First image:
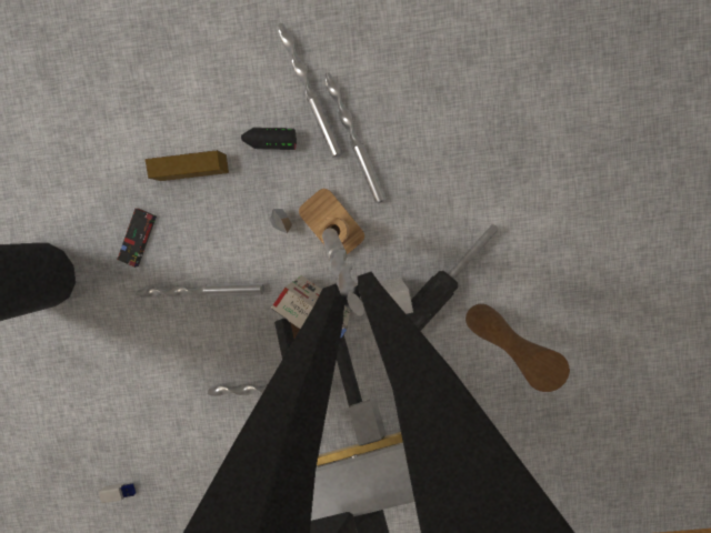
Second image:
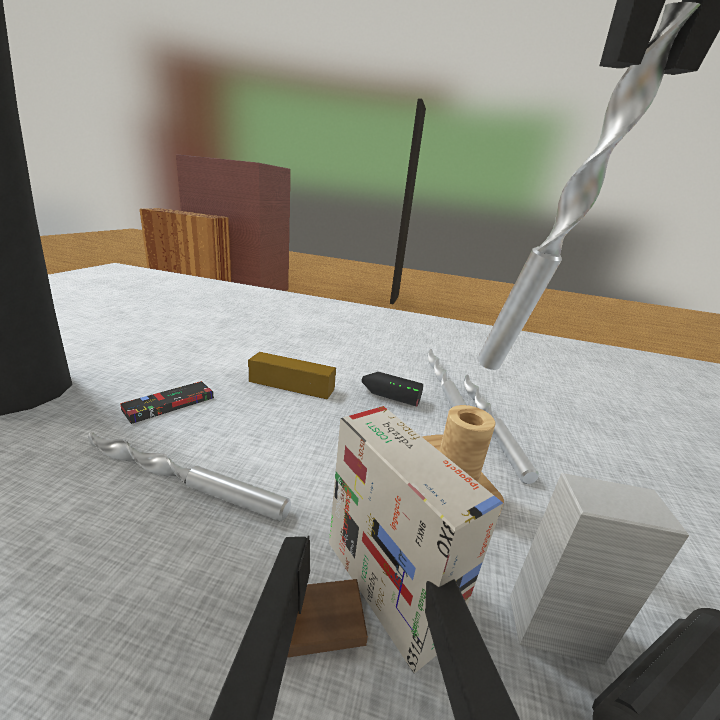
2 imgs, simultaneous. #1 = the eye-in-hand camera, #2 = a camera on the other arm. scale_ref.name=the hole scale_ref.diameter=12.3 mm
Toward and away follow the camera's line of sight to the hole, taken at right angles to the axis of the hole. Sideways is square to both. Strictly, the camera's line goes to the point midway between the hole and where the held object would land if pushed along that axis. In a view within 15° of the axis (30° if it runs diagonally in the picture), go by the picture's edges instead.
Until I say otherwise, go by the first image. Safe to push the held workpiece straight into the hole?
Not yet. Swing the held workpiece's tail end 10 degrees left and 11 degrees up in the image, pivoting on its leading end. Shift the held workpiece 1 mm left and 3 mm up in the image. Then slide it straight in.
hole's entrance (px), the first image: [332, 231]
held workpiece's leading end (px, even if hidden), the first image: [329, 235]
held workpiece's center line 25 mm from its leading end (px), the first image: [332, 243]
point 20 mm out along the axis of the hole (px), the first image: [330, 231]
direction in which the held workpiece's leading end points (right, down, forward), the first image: [-0.15, -0.31, 0.94]
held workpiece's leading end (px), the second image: [487, 363]
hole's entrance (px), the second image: [471, 417]
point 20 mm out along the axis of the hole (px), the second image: [480, 383]
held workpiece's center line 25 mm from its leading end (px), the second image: [511, 320]
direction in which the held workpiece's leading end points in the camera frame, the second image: [-0.19, 0.76, 0.62]
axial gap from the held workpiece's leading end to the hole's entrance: 32 mm
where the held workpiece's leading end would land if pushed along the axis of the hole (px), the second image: [472, 419]
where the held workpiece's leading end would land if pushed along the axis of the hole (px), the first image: [333, 234]

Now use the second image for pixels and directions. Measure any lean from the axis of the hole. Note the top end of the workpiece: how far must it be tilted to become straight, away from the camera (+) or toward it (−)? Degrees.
11°

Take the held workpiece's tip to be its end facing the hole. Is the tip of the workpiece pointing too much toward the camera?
No

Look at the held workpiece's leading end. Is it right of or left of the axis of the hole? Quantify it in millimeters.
right, 1 mm

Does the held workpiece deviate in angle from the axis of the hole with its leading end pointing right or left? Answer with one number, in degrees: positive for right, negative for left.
-11
